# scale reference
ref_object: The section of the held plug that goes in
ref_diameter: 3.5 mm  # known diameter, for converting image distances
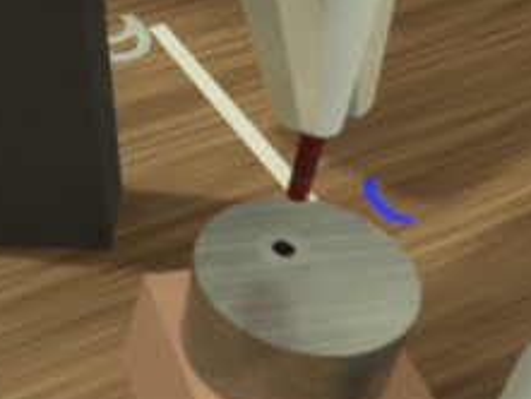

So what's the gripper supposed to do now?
It's lined up and straight, so push it straight in.
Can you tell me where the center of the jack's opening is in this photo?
(283, 248)
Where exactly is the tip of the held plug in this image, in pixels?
(296, 197)
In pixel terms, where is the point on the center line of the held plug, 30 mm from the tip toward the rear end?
(343, 21)
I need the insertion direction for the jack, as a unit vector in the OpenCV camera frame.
[-0.17, 0.71, 0.68]
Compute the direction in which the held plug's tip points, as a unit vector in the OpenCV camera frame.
[-0.17, 0.71, 0.68]
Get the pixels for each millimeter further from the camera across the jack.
4.0
